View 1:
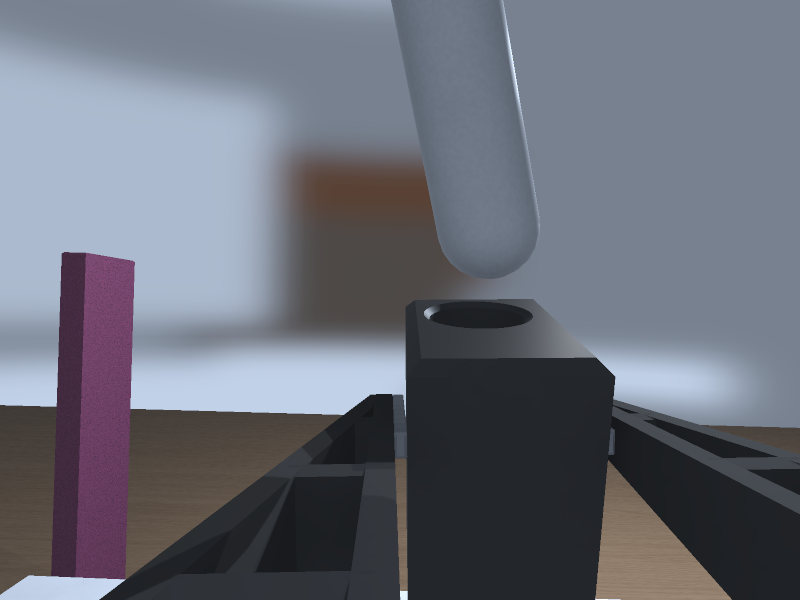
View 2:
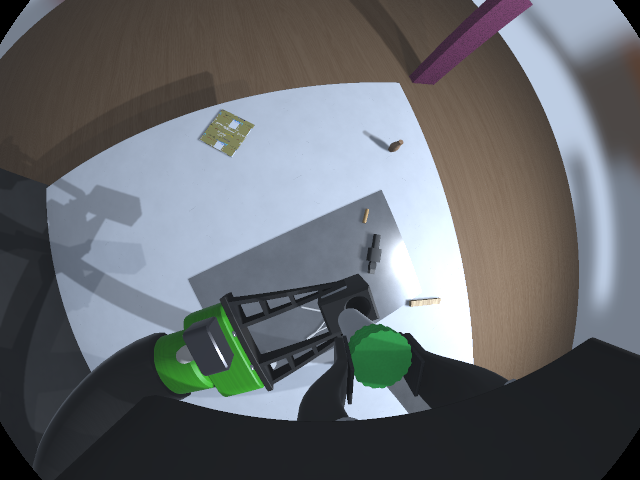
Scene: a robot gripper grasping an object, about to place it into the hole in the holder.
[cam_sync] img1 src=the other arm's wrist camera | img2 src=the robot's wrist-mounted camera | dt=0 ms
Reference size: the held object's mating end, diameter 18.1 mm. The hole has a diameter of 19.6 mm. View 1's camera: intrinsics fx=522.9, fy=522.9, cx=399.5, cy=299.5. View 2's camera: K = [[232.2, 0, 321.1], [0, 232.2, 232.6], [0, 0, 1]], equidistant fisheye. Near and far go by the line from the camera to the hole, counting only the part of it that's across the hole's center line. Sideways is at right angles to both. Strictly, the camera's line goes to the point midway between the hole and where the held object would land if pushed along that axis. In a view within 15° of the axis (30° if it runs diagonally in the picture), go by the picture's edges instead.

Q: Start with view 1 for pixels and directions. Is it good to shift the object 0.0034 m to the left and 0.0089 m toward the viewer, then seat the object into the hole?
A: No. That move goes the wrong way. Swing the object's tail end 12 deg to the right and 2 deg toward the viewer, pivoting on its tip. Move the object 0.0034 m to the left and 0.0089 m away from the viewer. Then push it straight in.
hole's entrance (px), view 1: [477, 313]
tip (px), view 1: [496, 276]
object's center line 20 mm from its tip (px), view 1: [476, 165]
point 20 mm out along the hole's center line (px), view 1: [480, 213]
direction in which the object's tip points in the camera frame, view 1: [0.21, 0.97, 0.15]
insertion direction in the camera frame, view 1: [0.01, 0.97, 0.23]
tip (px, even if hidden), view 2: [348, 318]
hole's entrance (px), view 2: [357, 308]
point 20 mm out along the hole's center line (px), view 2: [361, 316]
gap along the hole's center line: 0.0093 m
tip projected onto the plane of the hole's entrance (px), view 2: [347, 314]
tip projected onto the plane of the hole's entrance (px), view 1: [495, 326]
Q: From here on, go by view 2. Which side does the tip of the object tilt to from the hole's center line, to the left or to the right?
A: left
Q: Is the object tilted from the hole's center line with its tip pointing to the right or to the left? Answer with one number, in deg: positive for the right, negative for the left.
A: -4
